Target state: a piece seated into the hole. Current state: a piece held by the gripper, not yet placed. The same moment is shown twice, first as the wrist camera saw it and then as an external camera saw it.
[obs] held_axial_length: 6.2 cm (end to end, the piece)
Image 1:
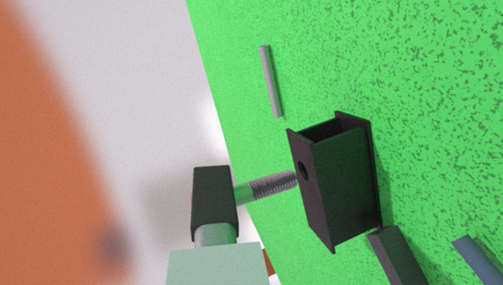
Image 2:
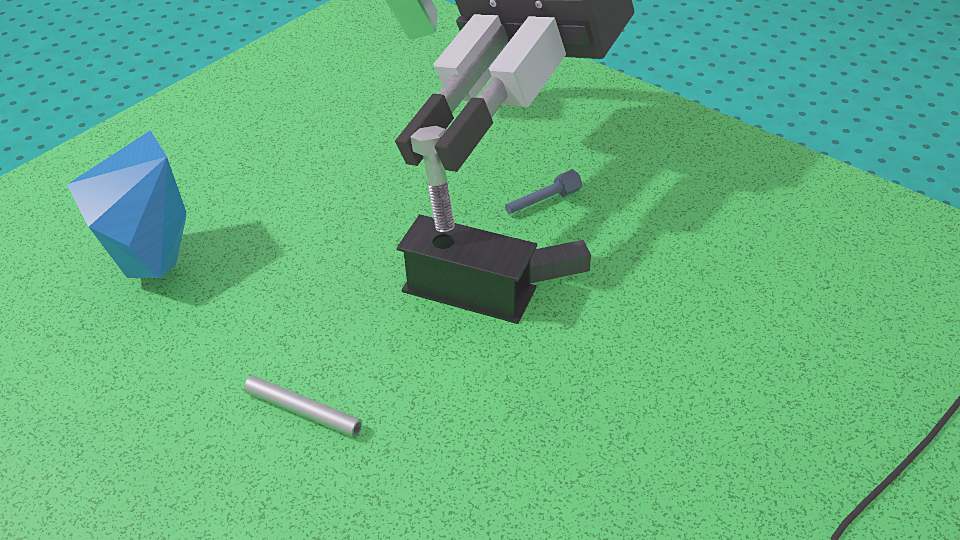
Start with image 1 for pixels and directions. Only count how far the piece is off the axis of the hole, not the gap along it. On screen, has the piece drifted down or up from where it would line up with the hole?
Down
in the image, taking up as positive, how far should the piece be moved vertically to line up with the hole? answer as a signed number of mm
+1.9 mm
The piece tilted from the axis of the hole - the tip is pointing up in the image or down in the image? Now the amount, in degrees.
4° down
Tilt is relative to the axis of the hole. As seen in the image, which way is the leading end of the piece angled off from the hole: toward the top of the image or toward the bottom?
bottom
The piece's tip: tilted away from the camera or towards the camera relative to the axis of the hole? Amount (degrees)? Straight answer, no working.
16° away
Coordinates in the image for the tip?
(292, 178)
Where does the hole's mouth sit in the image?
(302, 170)
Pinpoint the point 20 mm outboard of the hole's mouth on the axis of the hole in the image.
(273, 182)
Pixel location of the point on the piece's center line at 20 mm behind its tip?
(264, 187)
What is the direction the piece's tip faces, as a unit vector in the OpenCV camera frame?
[0.88, -0.20, 0.43]
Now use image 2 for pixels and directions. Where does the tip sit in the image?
(445, 227)
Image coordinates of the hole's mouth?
(443, 241)
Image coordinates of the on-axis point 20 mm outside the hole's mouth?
(441, 216)
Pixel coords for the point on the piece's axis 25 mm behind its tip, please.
(438, 190)
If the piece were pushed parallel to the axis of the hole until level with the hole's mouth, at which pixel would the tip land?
(446, 238)
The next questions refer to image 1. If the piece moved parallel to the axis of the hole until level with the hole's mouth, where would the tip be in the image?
(305, 173)
